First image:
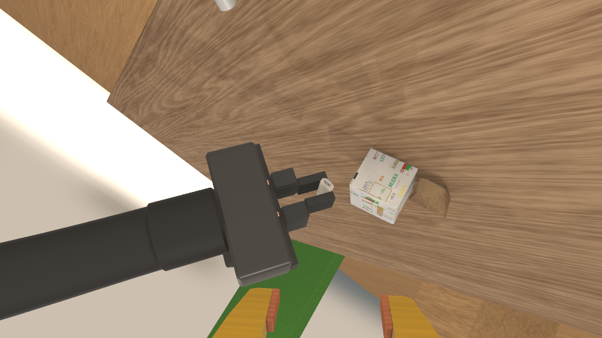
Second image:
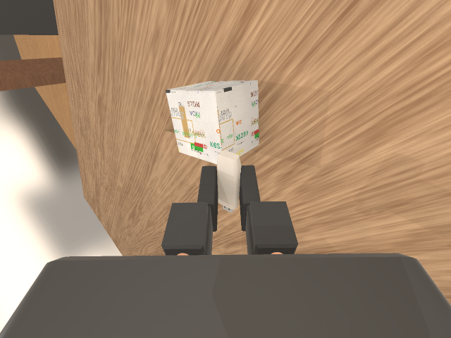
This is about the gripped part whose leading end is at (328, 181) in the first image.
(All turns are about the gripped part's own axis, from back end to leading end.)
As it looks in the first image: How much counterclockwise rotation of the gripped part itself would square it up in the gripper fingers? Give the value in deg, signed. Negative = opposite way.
-31.5
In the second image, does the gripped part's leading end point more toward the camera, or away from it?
Away
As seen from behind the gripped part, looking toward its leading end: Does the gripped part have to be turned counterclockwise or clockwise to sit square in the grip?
Counterclockwise
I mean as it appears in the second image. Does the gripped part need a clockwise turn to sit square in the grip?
No
